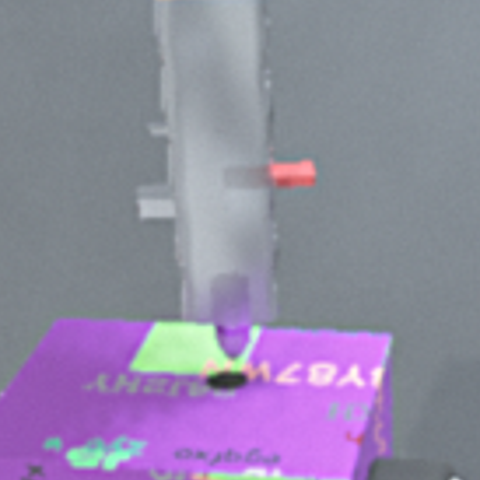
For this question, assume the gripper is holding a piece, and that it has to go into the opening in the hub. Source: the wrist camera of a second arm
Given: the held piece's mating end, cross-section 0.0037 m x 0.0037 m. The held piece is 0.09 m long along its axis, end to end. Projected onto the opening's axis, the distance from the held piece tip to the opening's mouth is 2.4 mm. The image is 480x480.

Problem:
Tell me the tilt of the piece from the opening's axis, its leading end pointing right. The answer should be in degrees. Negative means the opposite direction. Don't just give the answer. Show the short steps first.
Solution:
Leading end at (234, 355)
30 mm back along its center line: (216, 78)
If it were straight, that would be at (208, 62)
The difference has a component of 6.3 px right
At about 11.33 px/mm, that's 6.3 / 11.33 = 0.6 mm
Its tail end leans asin(0.6 / 30) = 1° that way, so its leading end points left
Final answer: -1

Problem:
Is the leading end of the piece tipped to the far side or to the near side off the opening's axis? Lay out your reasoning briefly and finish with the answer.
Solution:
Leading end at (234, 355)
30 mm back along its center line: (216, 78)
If it were straight, that would be at (208, 62)
The difference has a component of 13.3 px to the near side
At about 3.32 px/mm, that's 13.3 / 3.32 = 4.0 mm
Its tail end leans asin(4.0 / 30) = 8° that way, so its leading end points to the far side
Final answer: far side
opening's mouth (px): (226, 380)
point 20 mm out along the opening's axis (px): (209, 196)
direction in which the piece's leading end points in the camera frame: [-0.05, 0.77, 0.64]
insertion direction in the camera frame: [-0.01, 0.84, 0.54]
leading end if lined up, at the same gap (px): (225, 359)
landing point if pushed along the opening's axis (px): (235, 375)
